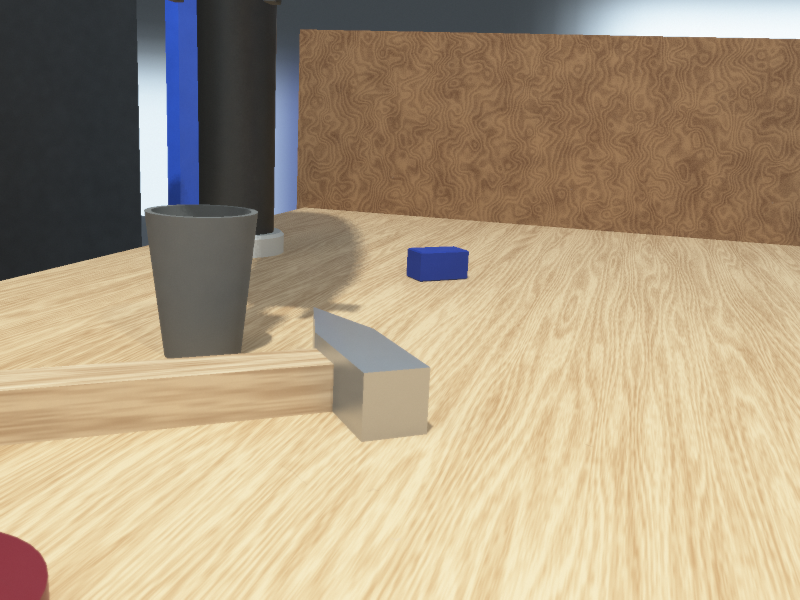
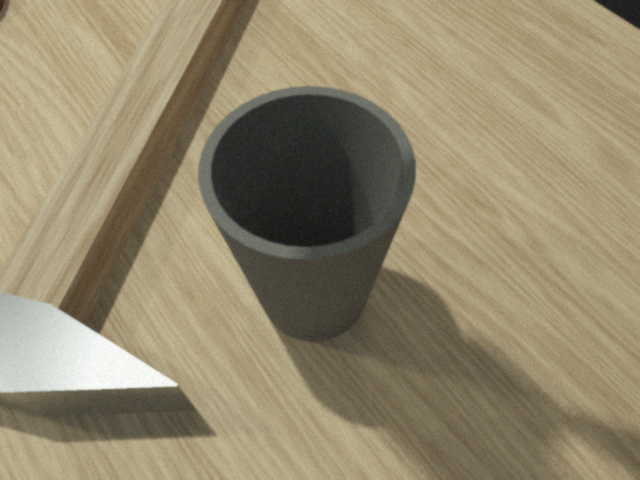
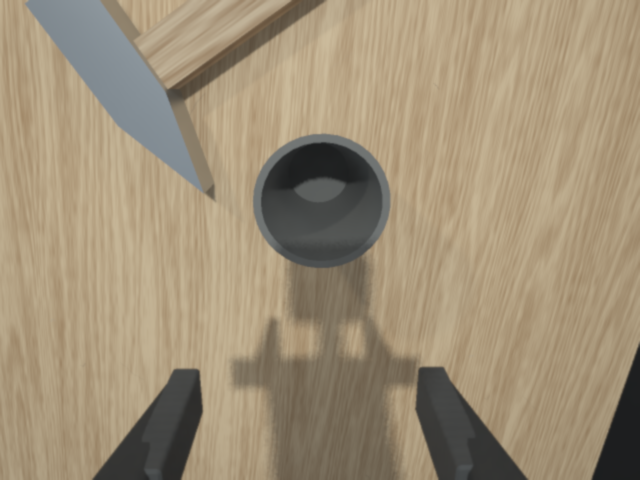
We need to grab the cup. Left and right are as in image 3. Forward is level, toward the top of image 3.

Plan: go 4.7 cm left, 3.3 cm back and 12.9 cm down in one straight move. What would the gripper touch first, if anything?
Nothing
